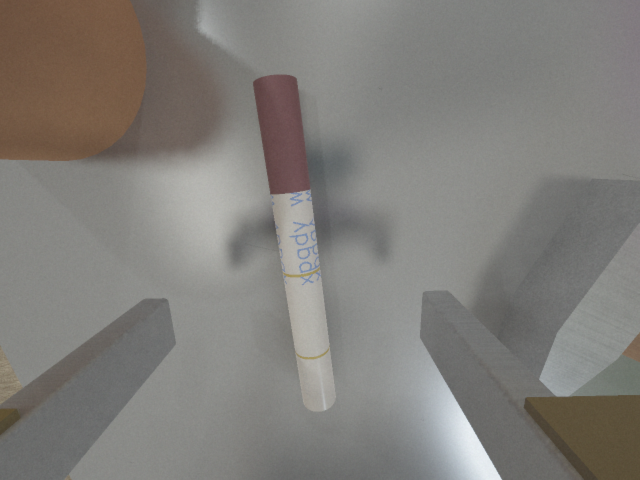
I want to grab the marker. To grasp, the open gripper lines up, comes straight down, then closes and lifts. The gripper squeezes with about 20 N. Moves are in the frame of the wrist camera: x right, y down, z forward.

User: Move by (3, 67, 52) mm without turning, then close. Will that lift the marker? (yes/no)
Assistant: no

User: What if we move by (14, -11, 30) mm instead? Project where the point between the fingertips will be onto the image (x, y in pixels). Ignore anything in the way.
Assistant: (333, 273)
